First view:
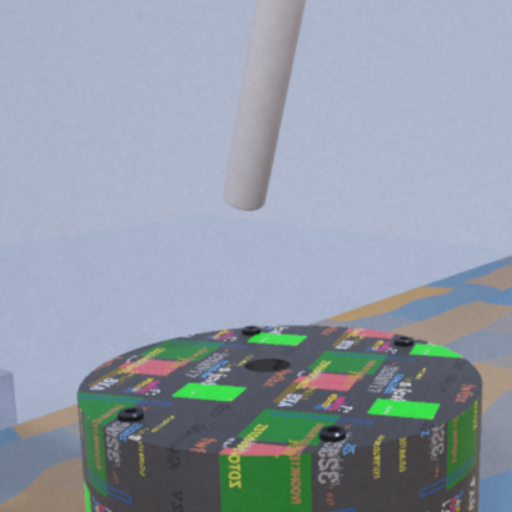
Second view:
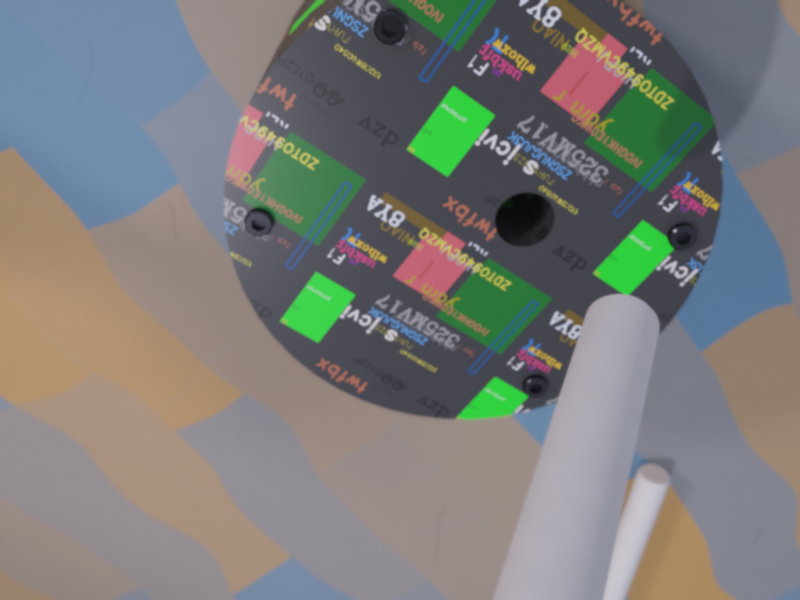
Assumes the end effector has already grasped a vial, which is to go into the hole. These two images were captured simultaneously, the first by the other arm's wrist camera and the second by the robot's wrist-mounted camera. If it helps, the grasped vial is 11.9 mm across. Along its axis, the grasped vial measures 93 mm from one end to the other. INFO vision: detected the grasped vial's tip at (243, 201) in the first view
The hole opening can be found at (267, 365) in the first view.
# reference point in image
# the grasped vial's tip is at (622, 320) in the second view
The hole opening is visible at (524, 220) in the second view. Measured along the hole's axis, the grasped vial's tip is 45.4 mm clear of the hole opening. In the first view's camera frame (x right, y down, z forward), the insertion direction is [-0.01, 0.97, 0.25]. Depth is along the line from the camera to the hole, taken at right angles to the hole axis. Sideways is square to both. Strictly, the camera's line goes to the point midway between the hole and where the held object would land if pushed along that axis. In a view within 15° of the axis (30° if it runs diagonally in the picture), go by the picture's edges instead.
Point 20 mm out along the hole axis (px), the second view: (538, 264)
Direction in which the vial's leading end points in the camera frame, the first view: [-0.25, 0.82, 0.51]
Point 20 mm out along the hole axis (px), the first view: (265, 296)
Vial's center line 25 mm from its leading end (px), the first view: (259, 118)

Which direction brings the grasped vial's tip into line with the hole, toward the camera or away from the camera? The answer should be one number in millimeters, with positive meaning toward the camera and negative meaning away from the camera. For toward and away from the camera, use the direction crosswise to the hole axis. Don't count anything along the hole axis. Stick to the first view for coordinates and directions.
+8.7

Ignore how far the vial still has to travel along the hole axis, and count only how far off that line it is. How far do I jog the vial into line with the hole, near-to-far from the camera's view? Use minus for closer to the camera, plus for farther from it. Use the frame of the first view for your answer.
-8.7 mm

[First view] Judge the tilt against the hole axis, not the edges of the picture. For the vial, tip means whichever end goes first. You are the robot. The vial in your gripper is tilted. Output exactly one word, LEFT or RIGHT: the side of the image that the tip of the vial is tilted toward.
LEFT

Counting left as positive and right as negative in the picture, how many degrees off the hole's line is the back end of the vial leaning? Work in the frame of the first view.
-11°
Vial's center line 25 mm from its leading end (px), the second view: (595, 424)
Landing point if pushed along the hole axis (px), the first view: (248, 357)
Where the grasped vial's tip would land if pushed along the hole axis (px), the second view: (571, 206)

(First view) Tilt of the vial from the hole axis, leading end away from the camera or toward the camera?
Away

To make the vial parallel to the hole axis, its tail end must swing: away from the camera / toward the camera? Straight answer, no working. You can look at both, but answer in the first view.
Away

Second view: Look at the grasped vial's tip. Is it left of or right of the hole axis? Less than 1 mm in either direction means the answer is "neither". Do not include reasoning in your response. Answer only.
Right

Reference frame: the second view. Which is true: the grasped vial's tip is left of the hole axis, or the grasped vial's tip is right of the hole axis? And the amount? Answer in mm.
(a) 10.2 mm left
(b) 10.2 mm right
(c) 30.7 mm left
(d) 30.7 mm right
b
